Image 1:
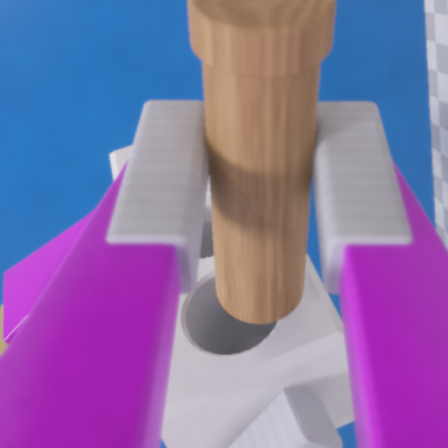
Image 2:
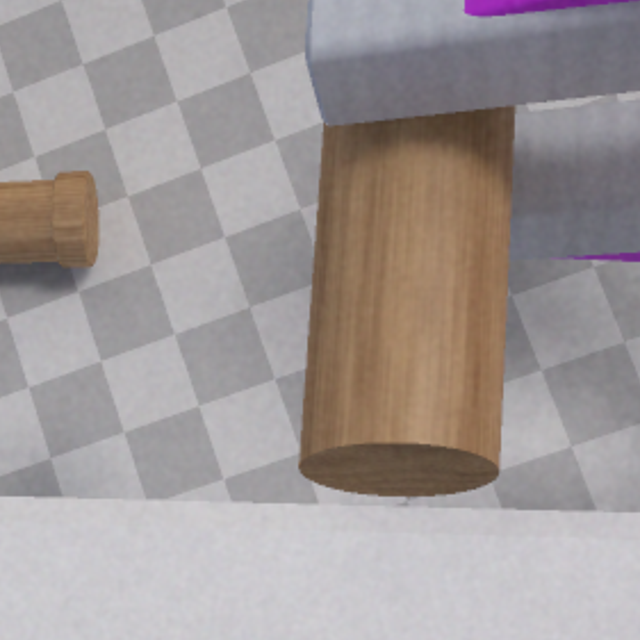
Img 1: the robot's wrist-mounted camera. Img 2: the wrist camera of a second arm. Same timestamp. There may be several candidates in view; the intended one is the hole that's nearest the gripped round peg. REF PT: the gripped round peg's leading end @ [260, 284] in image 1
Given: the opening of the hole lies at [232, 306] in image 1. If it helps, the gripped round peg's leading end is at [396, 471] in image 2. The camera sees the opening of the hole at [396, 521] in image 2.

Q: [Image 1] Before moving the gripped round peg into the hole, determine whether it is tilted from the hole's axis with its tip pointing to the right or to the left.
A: left
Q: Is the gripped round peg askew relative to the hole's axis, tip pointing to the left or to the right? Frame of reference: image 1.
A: left
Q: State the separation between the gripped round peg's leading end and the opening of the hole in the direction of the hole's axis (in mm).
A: 4.4 mm
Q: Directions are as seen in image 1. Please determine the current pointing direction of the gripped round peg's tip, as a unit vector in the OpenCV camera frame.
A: [-0.01, 0.82, 0.57]
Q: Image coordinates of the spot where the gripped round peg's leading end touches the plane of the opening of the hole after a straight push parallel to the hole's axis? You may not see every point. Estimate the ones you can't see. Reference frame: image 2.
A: [394, 526]
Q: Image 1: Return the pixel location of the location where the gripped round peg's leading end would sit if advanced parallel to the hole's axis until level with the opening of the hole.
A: [264, 299]
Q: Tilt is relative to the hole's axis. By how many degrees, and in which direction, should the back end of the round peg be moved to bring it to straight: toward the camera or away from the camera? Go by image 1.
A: 3°, away from the camera
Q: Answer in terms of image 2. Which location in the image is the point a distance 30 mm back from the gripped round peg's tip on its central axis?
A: [416, 136]
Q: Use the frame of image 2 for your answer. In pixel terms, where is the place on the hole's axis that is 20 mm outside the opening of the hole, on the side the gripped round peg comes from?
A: [404, 261]
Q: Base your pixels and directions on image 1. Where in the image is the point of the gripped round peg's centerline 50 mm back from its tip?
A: [261, 46]
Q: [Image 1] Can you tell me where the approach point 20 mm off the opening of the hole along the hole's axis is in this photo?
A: [208, 234]
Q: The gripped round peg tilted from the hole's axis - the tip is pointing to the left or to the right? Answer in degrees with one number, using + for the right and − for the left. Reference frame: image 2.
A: -1
